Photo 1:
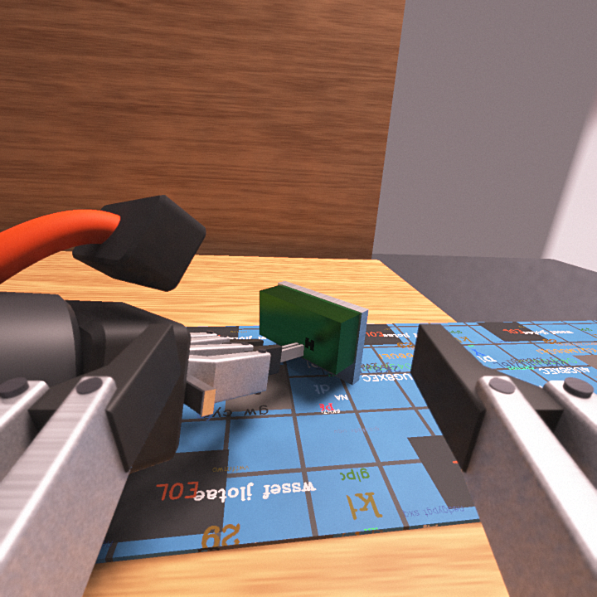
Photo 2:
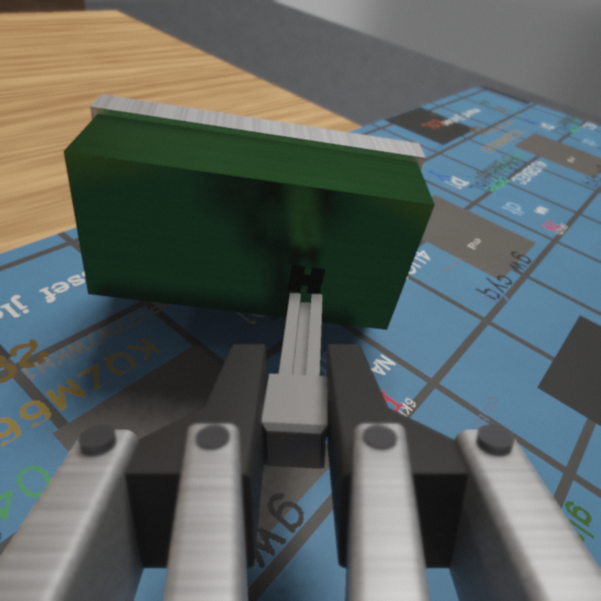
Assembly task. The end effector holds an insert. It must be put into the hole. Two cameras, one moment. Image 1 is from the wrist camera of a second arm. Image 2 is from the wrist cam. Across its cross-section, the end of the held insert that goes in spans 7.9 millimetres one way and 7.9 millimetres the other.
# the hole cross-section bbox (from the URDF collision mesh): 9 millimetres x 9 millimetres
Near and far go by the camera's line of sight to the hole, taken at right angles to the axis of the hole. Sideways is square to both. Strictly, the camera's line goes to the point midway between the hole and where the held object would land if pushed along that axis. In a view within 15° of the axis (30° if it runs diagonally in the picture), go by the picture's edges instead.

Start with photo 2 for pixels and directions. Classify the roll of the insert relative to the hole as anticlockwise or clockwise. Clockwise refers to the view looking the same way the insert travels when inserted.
anticlockwise
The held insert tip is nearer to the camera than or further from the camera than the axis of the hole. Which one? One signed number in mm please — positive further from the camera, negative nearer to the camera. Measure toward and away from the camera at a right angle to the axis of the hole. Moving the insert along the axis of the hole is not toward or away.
0.0
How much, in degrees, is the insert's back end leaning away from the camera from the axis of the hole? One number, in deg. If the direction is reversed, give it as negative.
-8
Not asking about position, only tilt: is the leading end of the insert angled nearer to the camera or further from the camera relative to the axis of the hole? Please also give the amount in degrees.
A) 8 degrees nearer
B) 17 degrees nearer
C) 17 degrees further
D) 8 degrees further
D
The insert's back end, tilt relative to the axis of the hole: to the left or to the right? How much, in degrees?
3 degrees left
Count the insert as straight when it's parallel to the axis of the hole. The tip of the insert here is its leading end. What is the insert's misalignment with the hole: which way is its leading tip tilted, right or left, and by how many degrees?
Right, 3 degrees
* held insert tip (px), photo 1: (299, 349)
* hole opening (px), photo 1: (309, 344)
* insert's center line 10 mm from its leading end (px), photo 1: (290, 351)
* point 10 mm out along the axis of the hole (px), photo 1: (300, 348)
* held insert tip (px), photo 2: (305, 307)
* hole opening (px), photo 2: (306, 280)
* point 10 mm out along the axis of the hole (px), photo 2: (306, 304)
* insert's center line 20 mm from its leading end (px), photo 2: (301, 357)
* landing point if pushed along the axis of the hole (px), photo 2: (305, 280)
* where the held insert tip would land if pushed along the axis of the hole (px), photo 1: (309, 344)
